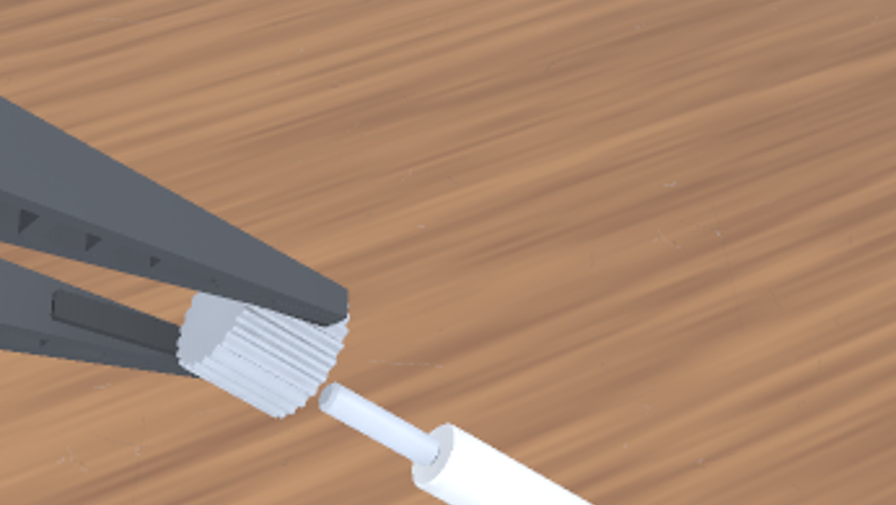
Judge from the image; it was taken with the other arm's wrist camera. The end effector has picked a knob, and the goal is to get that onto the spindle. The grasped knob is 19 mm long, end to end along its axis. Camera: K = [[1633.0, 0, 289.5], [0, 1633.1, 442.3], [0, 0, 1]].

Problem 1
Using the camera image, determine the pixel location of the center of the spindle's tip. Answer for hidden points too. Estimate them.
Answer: (325, 394)
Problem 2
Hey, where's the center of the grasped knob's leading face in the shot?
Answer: (306, 355)
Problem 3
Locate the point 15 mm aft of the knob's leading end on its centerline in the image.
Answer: (236, 315)
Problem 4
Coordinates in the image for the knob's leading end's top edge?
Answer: (338, 299)
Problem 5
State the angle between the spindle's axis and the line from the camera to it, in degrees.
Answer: 65°
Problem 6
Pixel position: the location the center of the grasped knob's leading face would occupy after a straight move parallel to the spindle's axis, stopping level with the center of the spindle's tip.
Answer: (349, 380)
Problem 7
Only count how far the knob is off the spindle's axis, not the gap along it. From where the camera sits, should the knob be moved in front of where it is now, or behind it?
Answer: behind
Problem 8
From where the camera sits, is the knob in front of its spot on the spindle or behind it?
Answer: in front
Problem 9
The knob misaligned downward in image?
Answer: No
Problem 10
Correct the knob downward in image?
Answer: Yes
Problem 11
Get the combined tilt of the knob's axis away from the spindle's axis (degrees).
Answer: 0°
